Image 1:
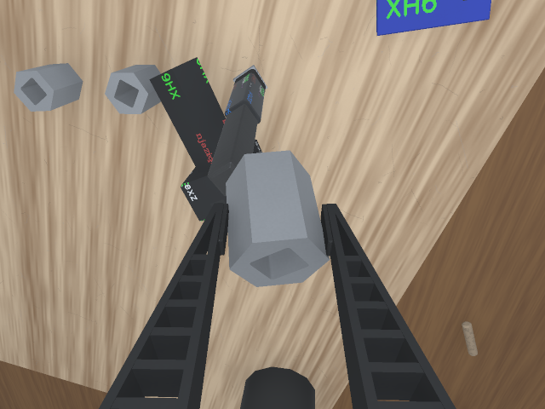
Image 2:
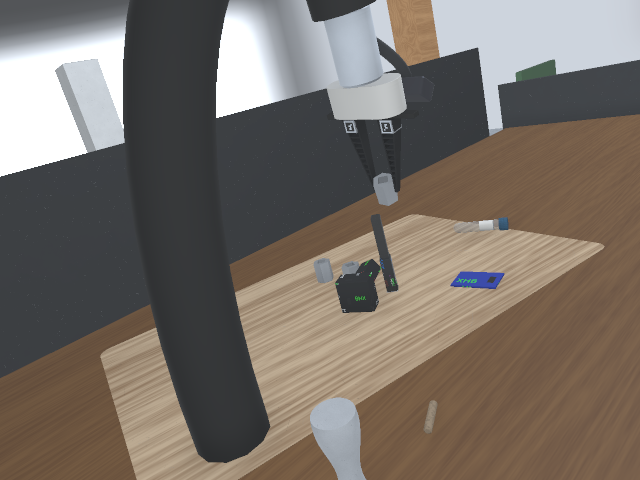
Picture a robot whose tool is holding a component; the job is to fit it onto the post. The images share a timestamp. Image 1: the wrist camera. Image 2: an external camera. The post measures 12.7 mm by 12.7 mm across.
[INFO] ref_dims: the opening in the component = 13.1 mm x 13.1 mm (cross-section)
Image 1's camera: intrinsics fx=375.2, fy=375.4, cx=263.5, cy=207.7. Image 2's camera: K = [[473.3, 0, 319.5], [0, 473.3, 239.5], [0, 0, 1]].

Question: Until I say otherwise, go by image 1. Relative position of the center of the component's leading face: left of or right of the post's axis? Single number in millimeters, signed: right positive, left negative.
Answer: 14.8
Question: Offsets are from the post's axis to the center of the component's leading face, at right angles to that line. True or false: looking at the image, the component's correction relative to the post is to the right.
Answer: False
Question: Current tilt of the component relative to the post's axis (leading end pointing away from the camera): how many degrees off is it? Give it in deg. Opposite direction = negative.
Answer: -14
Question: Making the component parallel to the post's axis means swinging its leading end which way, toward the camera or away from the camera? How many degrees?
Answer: away, 14°
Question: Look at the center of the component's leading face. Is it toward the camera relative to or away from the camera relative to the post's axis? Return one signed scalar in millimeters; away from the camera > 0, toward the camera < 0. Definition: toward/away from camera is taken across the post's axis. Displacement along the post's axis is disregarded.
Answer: -17.4
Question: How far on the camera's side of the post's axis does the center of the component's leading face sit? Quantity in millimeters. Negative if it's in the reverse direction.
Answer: 17.4
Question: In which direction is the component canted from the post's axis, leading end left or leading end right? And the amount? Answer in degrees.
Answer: left, 10°
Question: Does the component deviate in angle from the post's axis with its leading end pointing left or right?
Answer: left
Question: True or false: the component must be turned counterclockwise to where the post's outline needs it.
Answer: True
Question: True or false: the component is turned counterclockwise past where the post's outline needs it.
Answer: False
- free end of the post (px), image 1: (227, 181)
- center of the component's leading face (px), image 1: (267, 178)
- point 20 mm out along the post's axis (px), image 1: (220, 211)
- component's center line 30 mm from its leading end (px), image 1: (278, 253)
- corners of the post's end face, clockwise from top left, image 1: (209, 178), (229, 166), (245, 185), (225, 196)
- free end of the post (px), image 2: (374, 215)
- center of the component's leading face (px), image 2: (388, 198)
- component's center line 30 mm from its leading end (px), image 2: (383, 181)
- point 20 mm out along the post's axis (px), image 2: (371, 202)
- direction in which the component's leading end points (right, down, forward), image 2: [0.32, 0.67, 0.67]
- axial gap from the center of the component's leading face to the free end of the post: 20.3 mm
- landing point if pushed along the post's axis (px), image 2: (391, 212)
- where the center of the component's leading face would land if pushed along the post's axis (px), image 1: (270, 150)
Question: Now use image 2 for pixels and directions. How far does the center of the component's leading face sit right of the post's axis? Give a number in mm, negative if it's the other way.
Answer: 22.8
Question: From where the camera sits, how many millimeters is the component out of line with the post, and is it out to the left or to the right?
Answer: 22.8 mm, to the right
